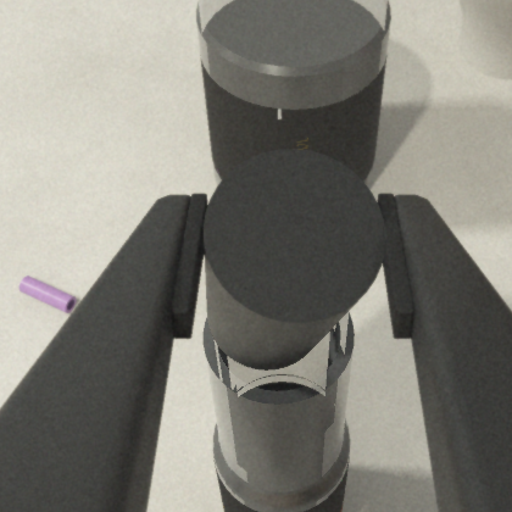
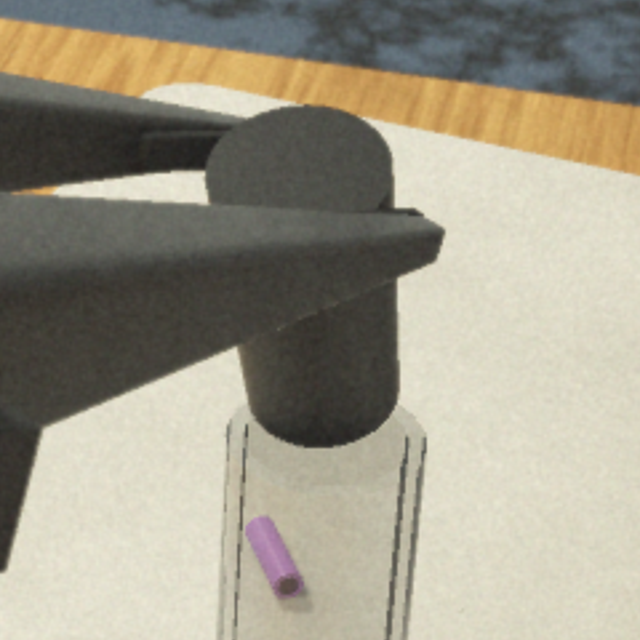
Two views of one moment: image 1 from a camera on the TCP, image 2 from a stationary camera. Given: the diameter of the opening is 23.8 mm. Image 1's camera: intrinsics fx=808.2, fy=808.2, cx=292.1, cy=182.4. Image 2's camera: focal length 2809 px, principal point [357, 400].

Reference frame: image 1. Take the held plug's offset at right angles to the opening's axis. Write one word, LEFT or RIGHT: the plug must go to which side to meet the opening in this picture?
RIGHT
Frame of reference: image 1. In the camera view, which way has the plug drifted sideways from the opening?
To the left
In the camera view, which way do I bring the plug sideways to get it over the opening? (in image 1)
To the right
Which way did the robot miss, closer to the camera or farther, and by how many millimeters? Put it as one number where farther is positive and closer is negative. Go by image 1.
+1 mm
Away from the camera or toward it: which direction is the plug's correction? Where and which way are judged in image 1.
Toward the camera.
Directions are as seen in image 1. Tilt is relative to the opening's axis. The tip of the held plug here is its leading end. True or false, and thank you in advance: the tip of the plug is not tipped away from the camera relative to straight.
False
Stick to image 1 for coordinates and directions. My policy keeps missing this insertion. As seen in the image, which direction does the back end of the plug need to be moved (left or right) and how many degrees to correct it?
Left, 6 degrees
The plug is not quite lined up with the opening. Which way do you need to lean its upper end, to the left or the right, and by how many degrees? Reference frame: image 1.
To the left, 6°
